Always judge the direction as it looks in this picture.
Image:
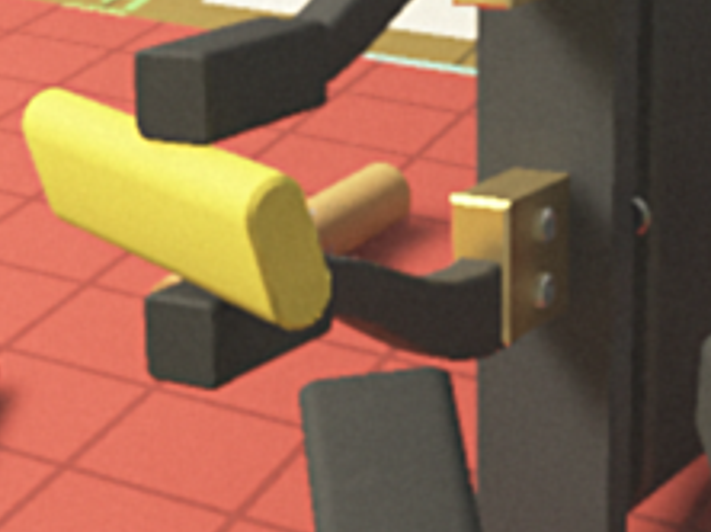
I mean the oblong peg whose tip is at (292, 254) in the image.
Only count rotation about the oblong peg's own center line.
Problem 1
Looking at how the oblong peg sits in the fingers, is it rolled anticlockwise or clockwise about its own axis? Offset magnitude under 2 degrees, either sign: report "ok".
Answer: Anticlockwise

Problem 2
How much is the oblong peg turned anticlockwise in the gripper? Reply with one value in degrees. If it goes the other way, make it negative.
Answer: 18.9
